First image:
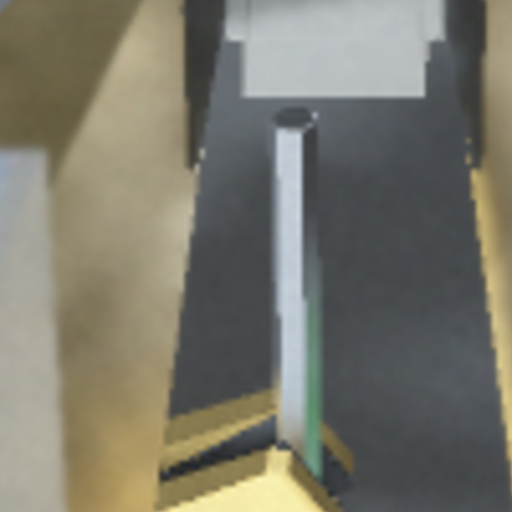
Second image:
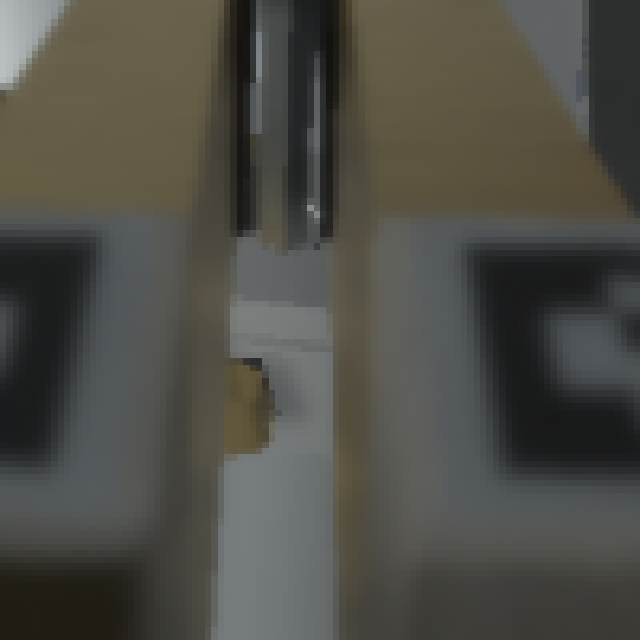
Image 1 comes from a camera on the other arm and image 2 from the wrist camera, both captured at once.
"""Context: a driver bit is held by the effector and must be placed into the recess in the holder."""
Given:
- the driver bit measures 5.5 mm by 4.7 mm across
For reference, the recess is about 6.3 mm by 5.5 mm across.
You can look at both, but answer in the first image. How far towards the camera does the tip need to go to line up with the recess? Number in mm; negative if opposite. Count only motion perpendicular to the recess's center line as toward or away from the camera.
0.0
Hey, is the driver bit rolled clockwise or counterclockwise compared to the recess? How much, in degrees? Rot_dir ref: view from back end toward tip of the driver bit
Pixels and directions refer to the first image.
Unclear from this view: somewhere between 8° clockwise and 22° counterclockwise. I'd look again from closer, or from another side.
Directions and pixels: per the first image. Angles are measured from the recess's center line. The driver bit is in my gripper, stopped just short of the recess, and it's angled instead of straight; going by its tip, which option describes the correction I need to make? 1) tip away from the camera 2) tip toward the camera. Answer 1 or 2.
1
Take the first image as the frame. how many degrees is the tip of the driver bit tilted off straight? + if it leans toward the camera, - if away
+2°
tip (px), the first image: (293, 117)
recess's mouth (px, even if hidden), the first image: (334, 58)
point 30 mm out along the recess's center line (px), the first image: (335, 287)
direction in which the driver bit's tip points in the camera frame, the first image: [-0.01, -0.92, -0.39]
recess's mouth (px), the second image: (291, 225)
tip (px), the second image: (283, 231)
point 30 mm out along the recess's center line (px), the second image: (286, 75)
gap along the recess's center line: 7.4 mm
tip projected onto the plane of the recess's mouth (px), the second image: (284, 264)
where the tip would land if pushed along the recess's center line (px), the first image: (292, 58)
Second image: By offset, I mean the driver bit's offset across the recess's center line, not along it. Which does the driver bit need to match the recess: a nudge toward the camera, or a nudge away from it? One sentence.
It needs a nudge away from the camera.
